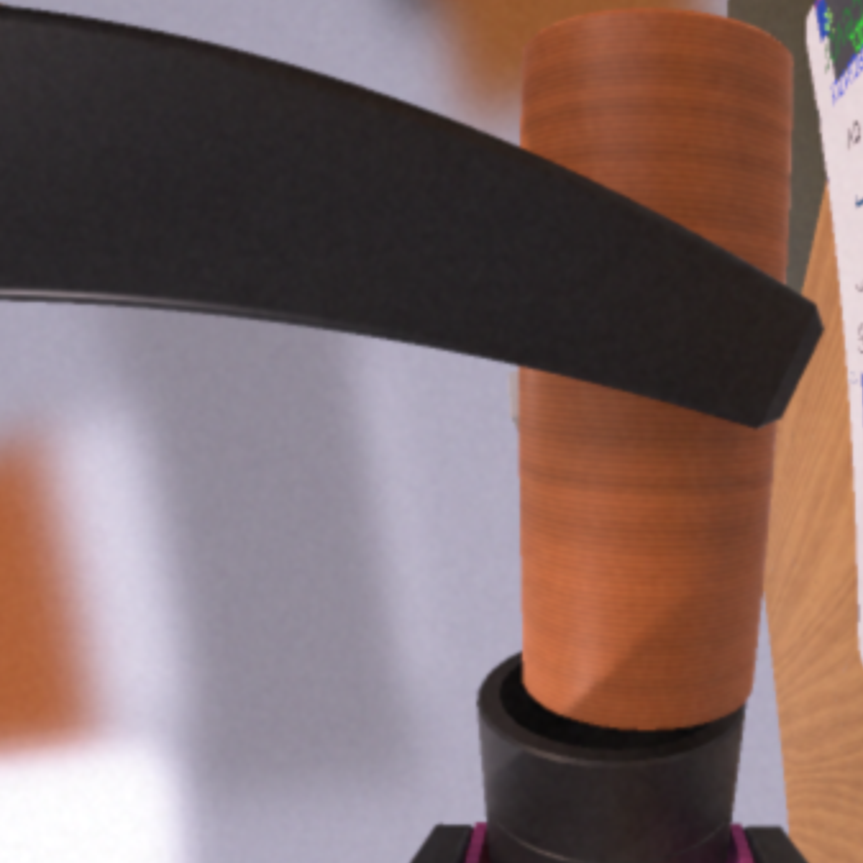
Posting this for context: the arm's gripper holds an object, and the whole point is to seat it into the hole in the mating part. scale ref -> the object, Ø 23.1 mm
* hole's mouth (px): (611, 689)
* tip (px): (638, 674)
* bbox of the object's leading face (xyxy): [523, 631, 753, 728]
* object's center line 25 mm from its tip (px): (647, 422)
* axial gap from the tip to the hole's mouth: 4.6 mm
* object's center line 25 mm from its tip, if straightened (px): (647, 424)
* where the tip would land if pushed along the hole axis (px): (636, 713)
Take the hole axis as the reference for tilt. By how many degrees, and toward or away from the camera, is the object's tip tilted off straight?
2 degrees, toward the camera.
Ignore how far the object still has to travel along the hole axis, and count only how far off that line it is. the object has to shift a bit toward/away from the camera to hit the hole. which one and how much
away, 5.1 mm
